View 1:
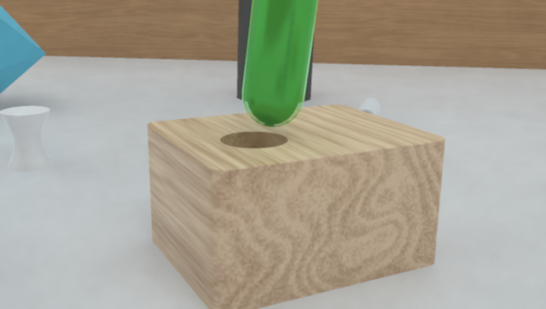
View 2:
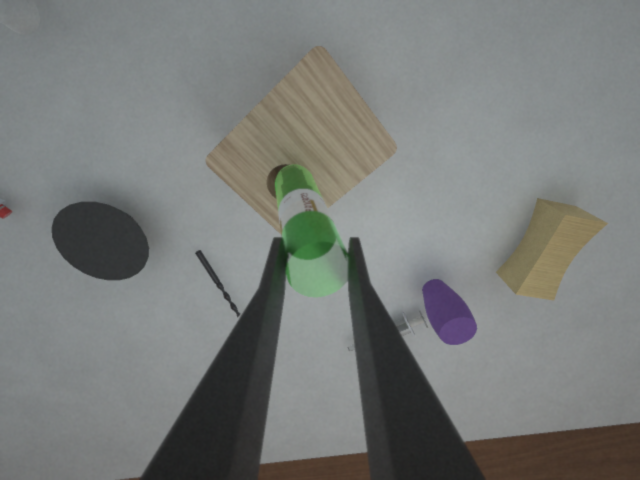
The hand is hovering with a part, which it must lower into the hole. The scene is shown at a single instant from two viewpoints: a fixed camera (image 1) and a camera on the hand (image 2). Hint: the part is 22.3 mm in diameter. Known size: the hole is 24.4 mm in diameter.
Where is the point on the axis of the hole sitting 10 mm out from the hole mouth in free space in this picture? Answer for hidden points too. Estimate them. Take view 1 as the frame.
x=254, y=112
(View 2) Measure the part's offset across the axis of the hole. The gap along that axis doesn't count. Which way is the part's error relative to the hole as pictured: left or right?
Right
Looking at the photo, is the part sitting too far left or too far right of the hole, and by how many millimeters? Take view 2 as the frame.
Too far right, 3.7 mm
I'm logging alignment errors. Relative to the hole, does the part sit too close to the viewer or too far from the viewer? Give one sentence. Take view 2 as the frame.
It sits too close to the viewer.
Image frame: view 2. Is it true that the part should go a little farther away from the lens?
Yes
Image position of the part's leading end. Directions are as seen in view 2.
x=293, y=178
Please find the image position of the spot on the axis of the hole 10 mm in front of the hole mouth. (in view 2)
x=285, y=189
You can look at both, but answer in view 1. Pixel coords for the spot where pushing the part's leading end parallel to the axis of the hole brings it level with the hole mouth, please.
x=269, y=137
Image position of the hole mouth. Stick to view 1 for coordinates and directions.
x=254, y=139
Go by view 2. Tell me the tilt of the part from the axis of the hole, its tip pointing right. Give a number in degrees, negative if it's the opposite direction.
-7
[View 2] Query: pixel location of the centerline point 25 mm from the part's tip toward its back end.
x=297, y=192
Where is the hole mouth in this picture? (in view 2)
x=286, y=183
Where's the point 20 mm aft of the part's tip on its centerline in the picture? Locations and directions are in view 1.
x=276, y=71
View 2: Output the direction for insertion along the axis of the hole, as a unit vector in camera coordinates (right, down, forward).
[-0.04, -0.48, 0.87]
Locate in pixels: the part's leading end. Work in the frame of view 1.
x=269, y=125
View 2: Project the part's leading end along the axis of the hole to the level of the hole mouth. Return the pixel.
x=293, y=176
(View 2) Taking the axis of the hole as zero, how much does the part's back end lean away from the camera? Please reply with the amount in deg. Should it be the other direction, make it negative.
-1
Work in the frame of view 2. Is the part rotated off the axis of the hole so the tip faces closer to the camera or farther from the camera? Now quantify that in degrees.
1° farther
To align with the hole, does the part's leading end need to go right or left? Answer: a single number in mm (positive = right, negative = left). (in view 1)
-5.4
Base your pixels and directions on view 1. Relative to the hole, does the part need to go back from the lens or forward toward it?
Forward toward the lens, 3.3 mm.
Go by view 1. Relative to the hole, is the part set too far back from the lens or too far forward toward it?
Too far back from the lens, 3.3 mm.
